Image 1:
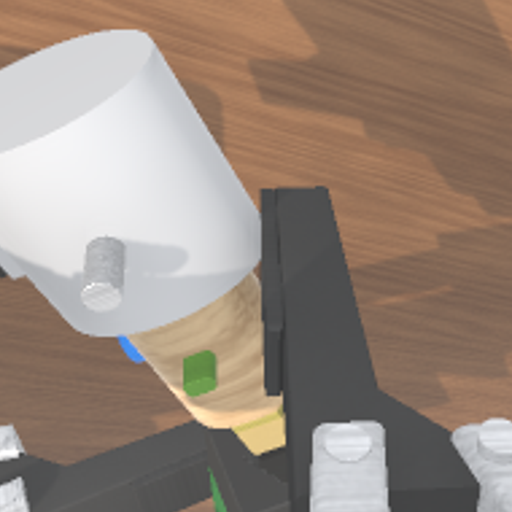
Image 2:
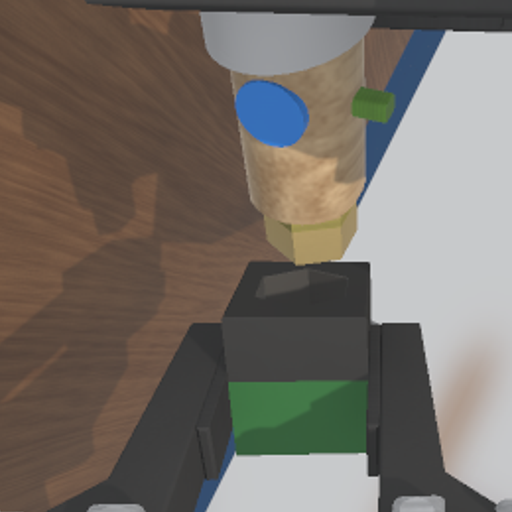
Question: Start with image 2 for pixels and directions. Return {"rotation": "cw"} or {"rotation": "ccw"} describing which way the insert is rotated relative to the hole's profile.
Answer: {"rotation": "cw"}
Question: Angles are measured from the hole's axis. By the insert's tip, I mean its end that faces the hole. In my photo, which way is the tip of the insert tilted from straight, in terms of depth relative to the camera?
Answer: Away from the camera
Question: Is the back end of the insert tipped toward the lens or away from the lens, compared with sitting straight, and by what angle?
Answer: Toward the lens, 22°
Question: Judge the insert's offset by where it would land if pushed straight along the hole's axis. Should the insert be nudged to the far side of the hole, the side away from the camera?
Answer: Yes
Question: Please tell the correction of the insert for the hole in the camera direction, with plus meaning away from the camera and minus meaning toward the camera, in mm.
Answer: +4.0 mm
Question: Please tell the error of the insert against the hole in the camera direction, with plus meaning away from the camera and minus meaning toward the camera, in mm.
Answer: -4.0 mm
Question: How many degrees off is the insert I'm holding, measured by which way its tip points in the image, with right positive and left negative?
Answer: 2°
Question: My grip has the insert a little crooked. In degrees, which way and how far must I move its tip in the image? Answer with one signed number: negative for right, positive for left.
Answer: 2°
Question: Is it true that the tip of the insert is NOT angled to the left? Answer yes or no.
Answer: yes
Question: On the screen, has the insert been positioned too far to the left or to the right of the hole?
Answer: It has been positioned too far to the right.
